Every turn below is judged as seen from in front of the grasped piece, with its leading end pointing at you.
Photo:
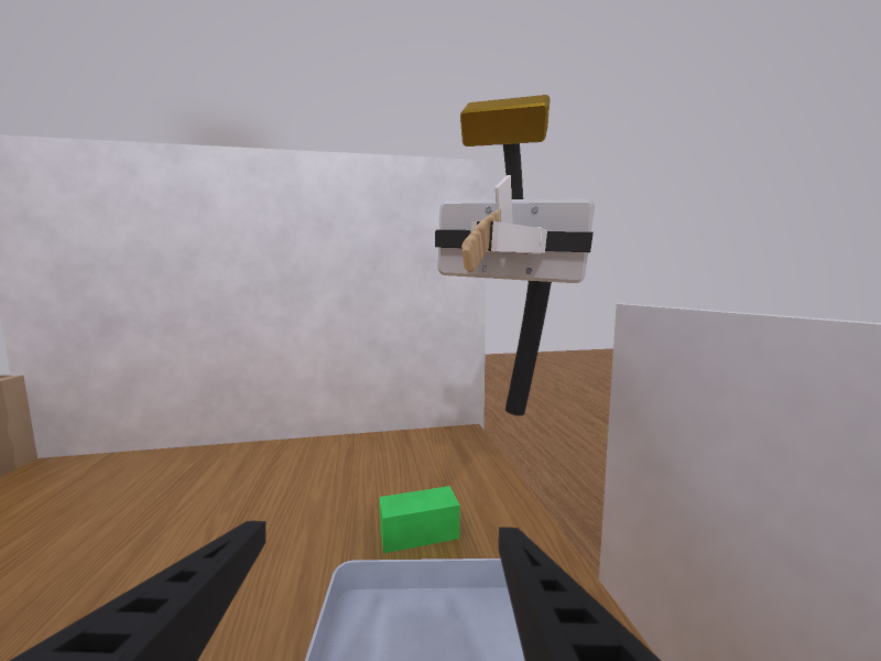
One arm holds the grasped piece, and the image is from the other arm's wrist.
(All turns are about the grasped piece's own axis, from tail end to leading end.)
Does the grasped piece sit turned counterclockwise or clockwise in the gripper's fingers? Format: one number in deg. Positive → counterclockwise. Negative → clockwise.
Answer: 5.4
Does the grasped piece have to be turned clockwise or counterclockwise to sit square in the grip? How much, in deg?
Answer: Clockwise, 5.4°
